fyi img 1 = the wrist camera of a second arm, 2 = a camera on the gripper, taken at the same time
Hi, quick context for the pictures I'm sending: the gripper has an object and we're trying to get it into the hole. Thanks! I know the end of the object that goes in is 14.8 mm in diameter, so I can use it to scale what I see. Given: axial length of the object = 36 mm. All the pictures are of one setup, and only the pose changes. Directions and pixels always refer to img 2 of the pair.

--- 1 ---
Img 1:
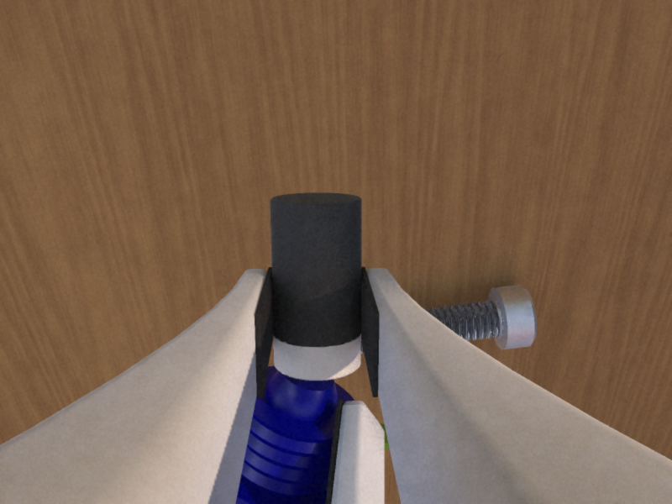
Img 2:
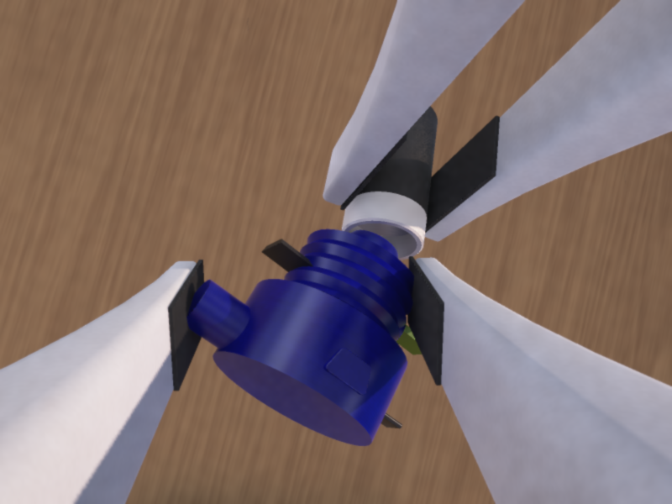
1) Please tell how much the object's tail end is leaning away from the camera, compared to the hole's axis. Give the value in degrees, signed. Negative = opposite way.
+0.2
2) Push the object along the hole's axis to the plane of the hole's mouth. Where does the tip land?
(375, 237)
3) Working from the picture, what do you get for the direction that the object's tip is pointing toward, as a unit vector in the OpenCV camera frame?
[0.46, -0.78, 0.42]

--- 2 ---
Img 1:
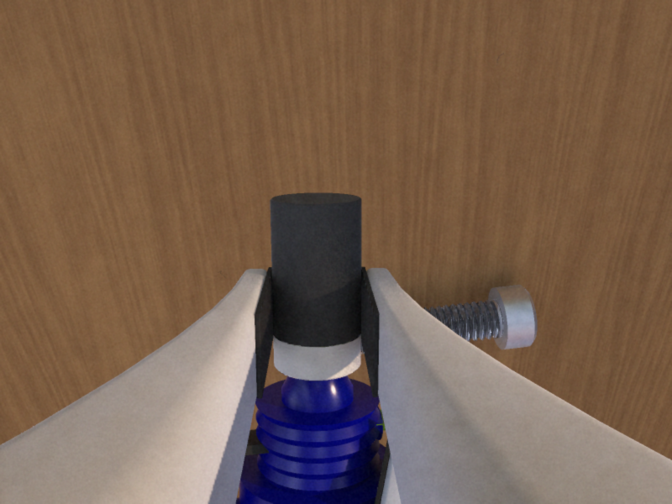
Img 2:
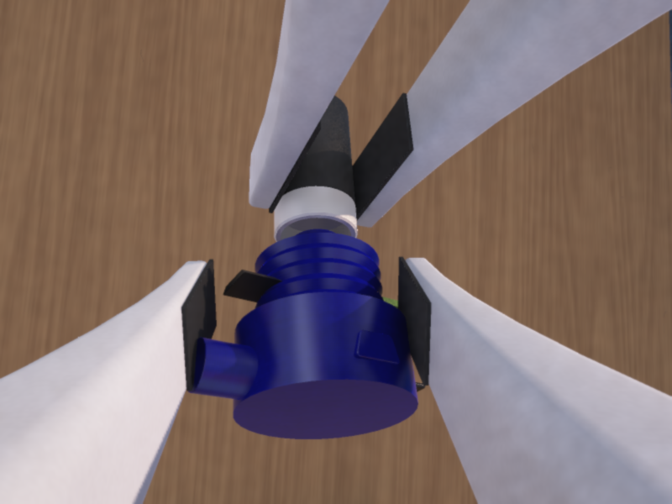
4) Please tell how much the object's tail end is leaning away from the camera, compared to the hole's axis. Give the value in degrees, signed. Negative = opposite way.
-2.1
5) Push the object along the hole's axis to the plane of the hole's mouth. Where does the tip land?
(315, 236)
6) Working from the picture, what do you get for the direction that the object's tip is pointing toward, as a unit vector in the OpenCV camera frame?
[-0.06, -0.84, 0.53]

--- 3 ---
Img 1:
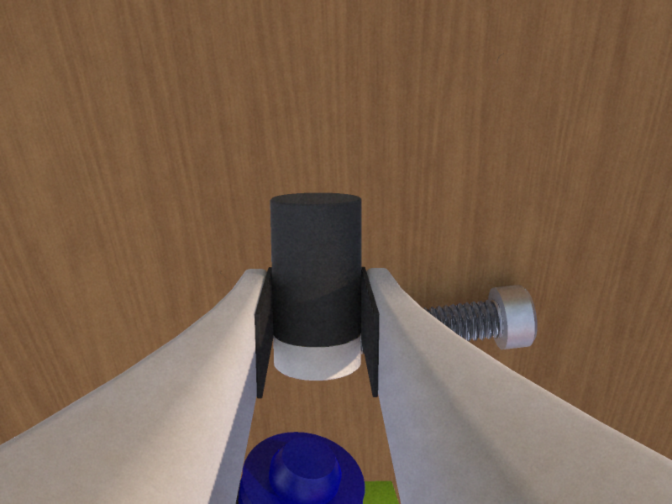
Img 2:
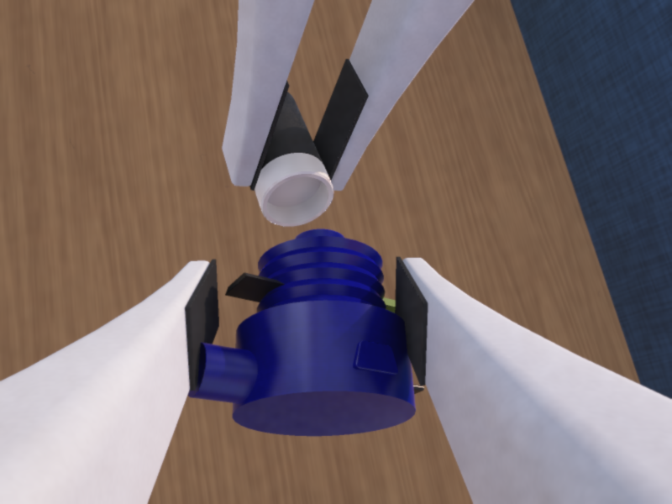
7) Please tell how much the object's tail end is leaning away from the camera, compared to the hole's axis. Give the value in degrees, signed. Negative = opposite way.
+8.1
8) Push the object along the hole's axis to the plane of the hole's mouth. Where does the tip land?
(297, 184)
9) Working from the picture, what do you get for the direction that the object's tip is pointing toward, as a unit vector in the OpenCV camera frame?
[-0.03, -0.88, 0.48]
